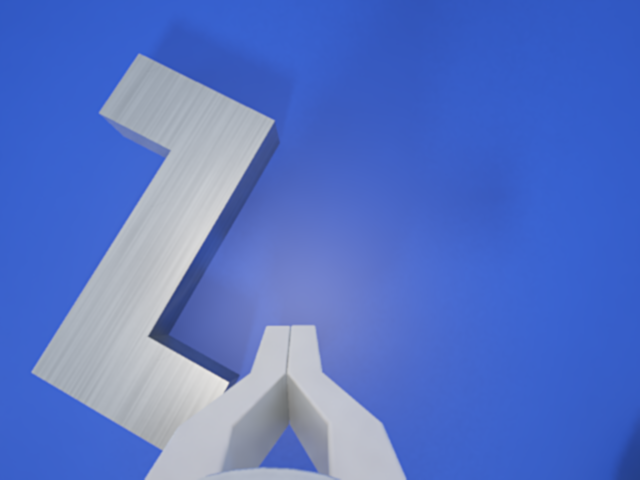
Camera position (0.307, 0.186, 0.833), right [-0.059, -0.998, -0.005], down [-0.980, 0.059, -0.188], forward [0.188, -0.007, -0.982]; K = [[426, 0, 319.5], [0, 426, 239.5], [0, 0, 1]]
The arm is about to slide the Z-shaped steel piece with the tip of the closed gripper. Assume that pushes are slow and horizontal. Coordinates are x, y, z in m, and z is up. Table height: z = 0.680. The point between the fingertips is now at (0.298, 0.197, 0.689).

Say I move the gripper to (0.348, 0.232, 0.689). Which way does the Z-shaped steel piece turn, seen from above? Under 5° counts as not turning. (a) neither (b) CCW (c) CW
b

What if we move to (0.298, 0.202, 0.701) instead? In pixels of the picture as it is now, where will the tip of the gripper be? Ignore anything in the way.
(272, 354)
